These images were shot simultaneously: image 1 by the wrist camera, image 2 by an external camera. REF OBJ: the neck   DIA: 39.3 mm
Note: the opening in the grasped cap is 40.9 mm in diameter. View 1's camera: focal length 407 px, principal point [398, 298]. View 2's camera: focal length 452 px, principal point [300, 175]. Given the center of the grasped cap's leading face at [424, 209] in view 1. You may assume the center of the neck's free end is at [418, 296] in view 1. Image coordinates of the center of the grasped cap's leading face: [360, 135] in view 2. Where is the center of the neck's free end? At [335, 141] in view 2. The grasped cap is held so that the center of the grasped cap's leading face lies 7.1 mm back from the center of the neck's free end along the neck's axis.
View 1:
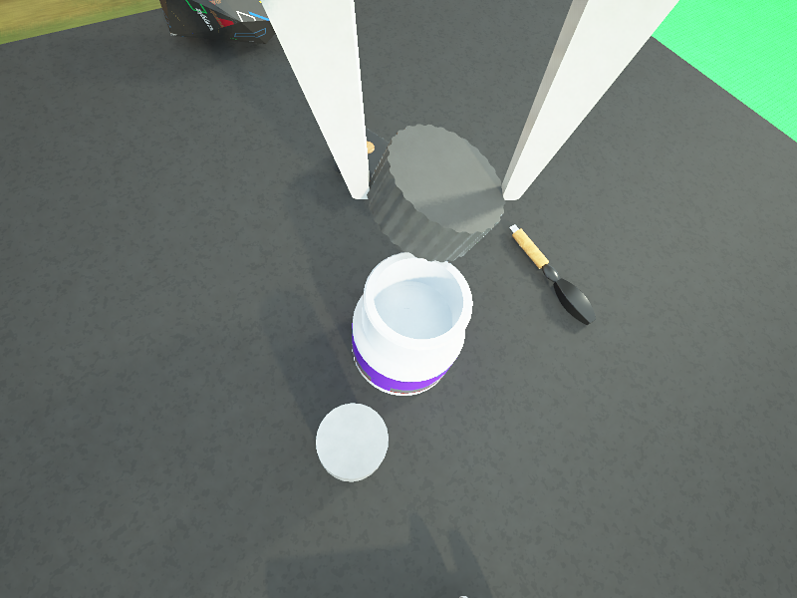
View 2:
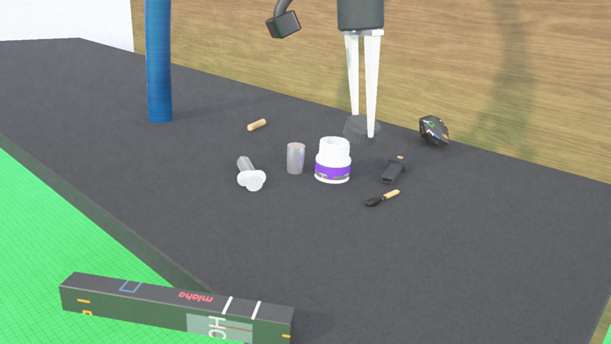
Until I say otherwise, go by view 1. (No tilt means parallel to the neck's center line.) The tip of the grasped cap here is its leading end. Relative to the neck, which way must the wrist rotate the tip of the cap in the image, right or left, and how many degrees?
Right, 17 degrees
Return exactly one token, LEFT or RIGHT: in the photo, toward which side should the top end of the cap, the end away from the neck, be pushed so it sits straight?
LEFT
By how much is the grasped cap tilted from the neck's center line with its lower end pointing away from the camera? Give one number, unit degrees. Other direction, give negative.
-5
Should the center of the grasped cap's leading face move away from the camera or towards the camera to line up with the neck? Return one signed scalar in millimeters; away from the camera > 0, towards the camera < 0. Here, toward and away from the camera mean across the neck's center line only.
-32.6
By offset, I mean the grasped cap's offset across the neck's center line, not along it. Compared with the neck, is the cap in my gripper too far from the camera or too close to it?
It's too far from the camera.
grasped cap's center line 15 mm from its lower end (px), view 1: [444, 183]
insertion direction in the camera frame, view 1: [-0.11, 0.45, 0.89]
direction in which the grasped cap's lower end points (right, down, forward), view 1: [-0.41, 0.42, 0.81]
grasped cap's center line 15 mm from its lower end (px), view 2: [362, 126]
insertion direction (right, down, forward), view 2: [-0.06, 0.92, 0.39]
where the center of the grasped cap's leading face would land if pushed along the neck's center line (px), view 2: [359, 141]
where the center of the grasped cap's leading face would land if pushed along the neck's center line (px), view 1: [421, 221]
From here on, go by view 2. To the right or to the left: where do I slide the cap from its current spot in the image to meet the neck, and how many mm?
To the left, 31.9 mm
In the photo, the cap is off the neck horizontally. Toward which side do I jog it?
The left side
